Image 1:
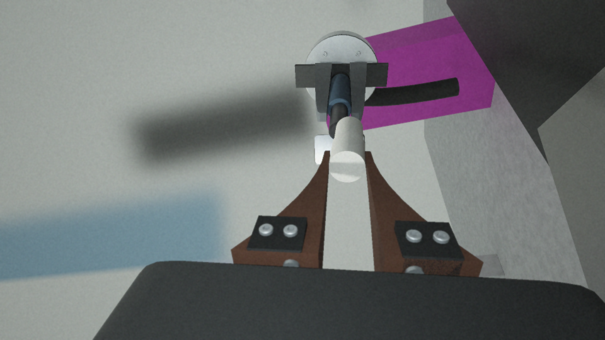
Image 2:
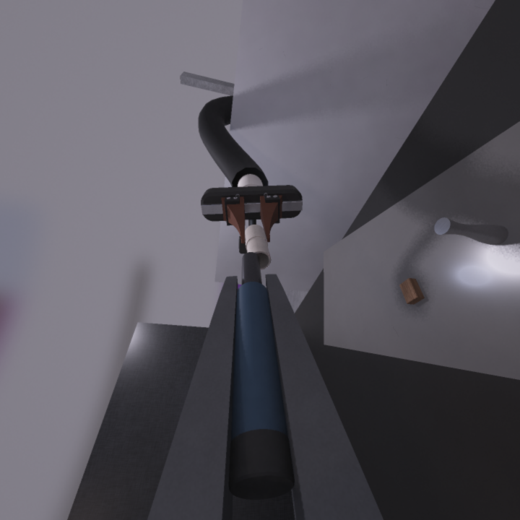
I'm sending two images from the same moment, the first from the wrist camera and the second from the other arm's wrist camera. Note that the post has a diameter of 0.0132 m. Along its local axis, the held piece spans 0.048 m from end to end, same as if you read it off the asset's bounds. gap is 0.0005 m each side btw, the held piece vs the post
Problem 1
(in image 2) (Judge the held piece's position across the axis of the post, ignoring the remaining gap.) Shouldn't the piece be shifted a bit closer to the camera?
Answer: Yes
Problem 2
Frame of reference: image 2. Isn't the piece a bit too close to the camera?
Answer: No
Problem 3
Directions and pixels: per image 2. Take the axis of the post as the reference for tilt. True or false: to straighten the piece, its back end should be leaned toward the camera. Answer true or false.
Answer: false
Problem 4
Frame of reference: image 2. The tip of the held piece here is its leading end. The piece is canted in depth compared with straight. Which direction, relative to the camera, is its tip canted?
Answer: Away from the camera
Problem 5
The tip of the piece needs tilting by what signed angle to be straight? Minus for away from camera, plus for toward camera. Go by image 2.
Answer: +2°
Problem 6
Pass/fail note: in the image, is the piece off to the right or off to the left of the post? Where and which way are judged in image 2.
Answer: Off to the right
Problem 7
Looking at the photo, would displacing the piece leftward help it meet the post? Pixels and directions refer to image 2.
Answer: Yes
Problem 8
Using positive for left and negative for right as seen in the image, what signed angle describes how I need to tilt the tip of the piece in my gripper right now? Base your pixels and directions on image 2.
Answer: 2°
